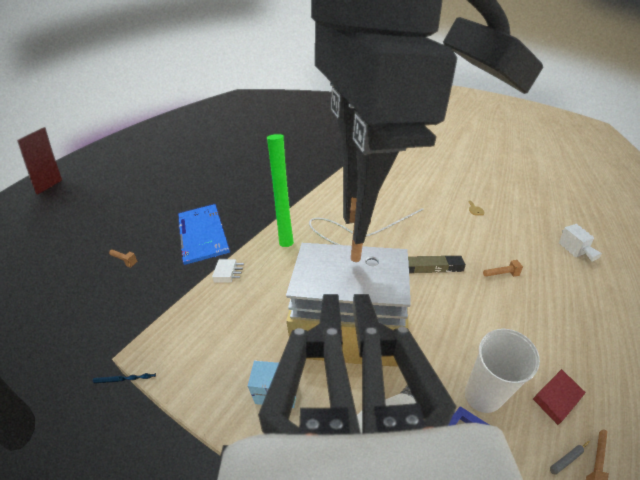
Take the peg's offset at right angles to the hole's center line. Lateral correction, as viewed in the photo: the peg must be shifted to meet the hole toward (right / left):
Right

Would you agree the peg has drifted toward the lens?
Yes

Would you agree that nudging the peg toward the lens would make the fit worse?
Yes
